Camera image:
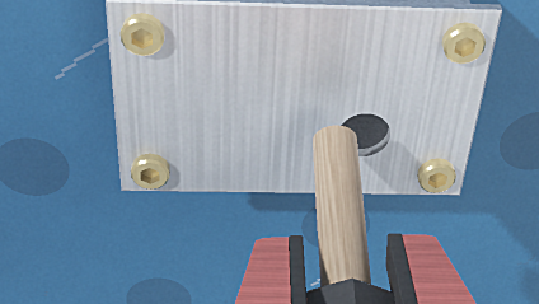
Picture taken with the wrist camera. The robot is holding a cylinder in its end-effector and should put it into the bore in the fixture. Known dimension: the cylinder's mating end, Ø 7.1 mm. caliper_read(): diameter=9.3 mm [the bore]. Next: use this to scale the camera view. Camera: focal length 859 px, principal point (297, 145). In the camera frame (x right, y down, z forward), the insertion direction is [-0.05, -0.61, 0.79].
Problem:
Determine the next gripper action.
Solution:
Swing the cylinder's back end 3° to the right and 11° nearer to the camera, pivoting on its tip. Move the cylinder 4.9 mm to the right and 6.8 mm further from the camera. Then push it straight in.
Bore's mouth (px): (363, 135)
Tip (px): (334, 140)
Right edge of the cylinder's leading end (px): (356, 137)
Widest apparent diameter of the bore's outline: 54 px
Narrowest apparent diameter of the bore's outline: 42 px
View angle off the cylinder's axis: 49°
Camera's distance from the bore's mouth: 14.9 cm
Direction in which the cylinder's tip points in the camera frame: [-0.03, -0.76, 0.65]
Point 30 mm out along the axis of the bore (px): (386, 259)
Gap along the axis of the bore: 8.9 mm
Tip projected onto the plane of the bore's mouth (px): (330, 108)
